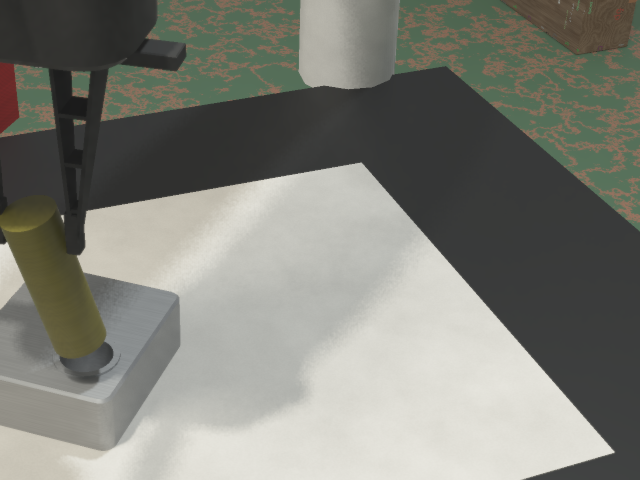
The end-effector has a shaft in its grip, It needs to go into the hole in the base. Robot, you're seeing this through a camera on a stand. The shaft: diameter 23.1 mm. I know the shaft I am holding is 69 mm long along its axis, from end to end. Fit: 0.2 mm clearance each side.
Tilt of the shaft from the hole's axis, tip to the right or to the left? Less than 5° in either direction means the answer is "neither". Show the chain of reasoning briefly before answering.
Tip at (80, 339)
50 mm back along its center line: (42, 249)
If it were straight, that would be at (71, 241)
The difference has a component of 29.6 px to the left
At about 2.55 px/mm, that's 29.6 / 2.55 = 11.6 mm
Its upper end leans asin(11.6 / 50) = 13° that way, so its tip points to the right
Answer: right

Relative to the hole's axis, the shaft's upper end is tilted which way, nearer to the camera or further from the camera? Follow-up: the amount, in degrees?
nearer, 3°

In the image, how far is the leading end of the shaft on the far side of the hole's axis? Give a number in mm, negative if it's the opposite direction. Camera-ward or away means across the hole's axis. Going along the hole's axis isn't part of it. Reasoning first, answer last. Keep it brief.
Tip at (80, 339), hole at (86, 354)
Gap along the axis ≈ 16.4 mm
Pushed straight in, it lands at (82, 368)
Its miss has a component of 13.6 px nearer to the camera
Scale that way ≈ 1.45 px/mm
Offset = 13.6 / 1.45 = 9.4 mm
Answer: -9.4

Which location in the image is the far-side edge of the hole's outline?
(85, 338)

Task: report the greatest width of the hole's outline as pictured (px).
54 px

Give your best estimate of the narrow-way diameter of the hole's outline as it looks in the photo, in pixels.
33 px

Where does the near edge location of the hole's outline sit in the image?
(88, 371)

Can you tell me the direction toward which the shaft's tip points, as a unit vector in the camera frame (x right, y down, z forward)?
[0.17, 0.76, 0.63]

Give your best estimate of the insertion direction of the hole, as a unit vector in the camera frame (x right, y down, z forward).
[-0.04, 0.83, 0.56]
